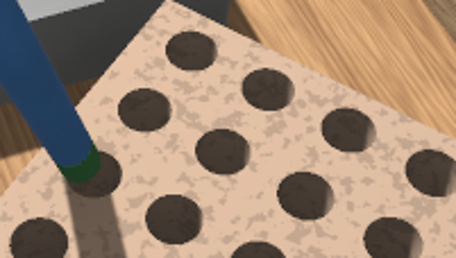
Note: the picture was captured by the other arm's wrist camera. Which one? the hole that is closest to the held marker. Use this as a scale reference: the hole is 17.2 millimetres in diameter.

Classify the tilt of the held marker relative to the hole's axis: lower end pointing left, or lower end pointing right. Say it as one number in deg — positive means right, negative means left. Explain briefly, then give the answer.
Lower end at (81, 164)
50 mm back along its center line: (34, 87)
If it were straight, that would be at (74, 55)
The difference has a component of 41.3 px left
At about 4.02 px/mm, that's 41.3 / 4.02 = 10.3 mm
Its top leans asin(10.3 / 50) = 12° that way, so its lower end points right
=> 12
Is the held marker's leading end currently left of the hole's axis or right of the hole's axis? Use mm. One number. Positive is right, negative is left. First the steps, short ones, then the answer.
Lower end at (81, 164), hole at (94, 173)
Gap along the axis ≈ 2.5 mm
Pushed straight in, it lands at (81, 168)
Its miss has a component of 12.6 px left
Scale that way ≈ 3.29 px/mm
Offset = 12.6 / 3.29 = 3.8 mm
=> -3.8
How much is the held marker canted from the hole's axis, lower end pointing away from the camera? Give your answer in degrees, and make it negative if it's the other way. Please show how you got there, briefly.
Lower end at (81, 164)
50 mm back along its center line: (34, 87)
If it were straight, that would be at (74, 55)
The difference has a component of 25.4 px towards the camera
At about 3.18 px/mm, that's 25.4 / 3.18 = 8.0 mm
Its top leans asin(8.0 / 50) = 9° that way, so its lower end points away from the camera
=> 9
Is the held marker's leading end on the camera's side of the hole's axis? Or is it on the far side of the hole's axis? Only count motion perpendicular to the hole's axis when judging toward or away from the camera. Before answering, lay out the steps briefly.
Lower end at (81, 164), hole at (94, 173)
Gap along the axis ≈ 2.5 mm
Pushed straight in, it lands at (81, 168)
Its miss has a component of 5.7 px away from the camera
Scale that way ≈ 2.78 px/mm
Offset = 5.7 / 2.78 = 2.1 mm
=> far side
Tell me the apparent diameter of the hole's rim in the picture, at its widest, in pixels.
56 px
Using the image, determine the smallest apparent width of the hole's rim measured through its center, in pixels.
48 px
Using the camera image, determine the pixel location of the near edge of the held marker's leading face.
(82, 180)
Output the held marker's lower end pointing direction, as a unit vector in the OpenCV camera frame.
[0.20, 0.29, 0.94]
